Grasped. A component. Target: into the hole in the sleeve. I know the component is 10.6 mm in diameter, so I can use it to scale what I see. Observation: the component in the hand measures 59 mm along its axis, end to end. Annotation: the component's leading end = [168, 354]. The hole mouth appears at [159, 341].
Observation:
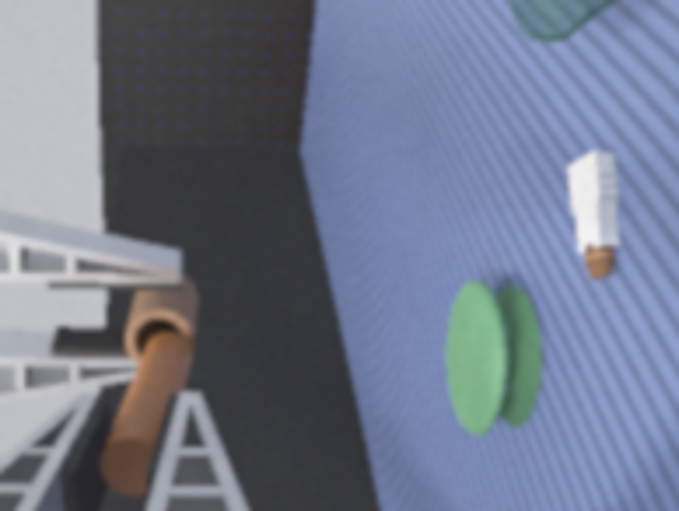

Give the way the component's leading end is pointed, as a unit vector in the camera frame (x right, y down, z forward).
[0.01, -0.17, 0.99]
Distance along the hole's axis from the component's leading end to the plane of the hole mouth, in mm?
0.7 mm
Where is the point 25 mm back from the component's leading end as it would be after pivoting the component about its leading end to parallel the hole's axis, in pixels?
[162, 406]
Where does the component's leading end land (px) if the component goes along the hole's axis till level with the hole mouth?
[168, 353]
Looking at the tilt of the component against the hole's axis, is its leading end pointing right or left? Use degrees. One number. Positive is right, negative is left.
4
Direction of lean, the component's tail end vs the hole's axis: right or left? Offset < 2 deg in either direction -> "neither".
left
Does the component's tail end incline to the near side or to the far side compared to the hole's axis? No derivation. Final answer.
near side
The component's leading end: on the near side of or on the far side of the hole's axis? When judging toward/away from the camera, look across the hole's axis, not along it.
far side
